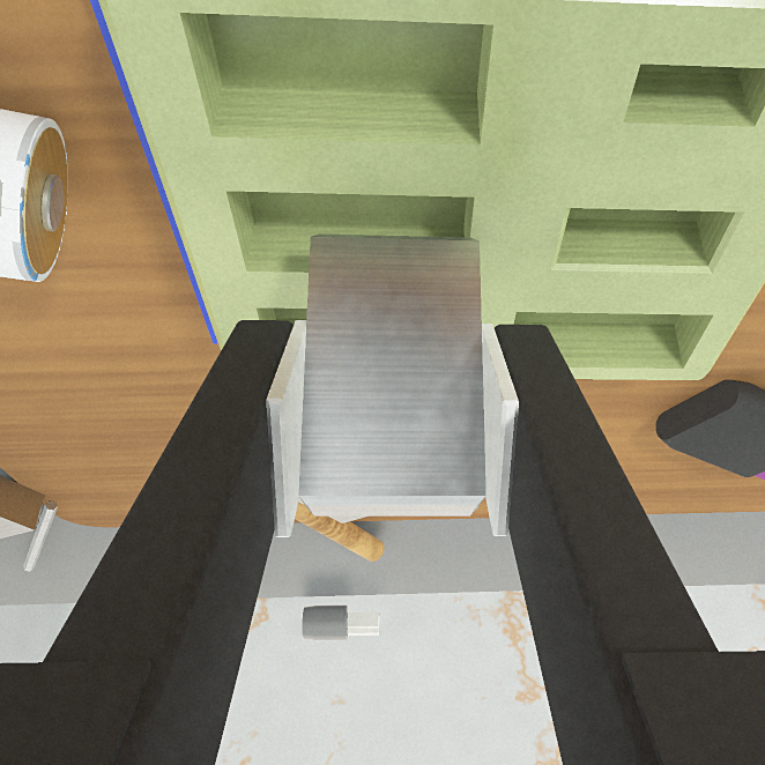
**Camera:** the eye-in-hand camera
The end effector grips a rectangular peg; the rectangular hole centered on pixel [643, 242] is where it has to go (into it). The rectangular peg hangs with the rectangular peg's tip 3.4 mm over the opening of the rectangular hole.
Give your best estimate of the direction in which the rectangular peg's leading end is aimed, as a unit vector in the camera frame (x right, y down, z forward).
[-0.01, -0.96, 0.29]
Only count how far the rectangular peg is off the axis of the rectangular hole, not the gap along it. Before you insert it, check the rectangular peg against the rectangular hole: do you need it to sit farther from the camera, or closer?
Farther
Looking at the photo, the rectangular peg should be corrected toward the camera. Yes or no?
No
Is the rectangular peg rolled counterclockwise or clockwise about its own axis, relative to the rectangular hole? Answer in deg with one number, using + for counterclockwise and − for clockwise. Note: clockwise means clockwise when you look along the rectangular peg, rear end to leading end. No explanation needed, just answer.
-0.7
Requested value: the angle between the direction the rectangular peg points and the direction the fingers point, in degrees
48.5
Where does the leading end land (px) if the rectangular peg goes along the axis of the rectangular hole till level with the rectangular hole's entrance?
x=395, y=235
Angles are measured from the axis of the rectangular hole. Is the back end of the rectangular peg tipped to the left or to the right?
left
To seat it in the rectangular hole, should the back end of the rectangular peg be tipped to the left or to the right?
right
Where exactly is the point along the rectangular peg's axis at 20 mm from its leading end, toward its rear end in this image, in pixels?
x=394, y=365
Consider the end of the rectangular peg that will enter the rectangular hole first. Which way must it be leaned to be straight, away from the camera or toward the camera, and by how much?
Away from the camera, 14.0°
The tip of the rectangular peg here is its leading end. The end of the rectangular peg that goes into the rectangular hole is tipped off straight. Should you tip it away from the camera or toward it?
away
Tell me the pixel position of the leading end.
x=395, y=250
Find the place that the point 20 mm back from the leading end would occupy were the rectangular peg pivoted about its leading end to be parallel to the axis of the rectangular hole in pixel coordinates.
x=393, y=350
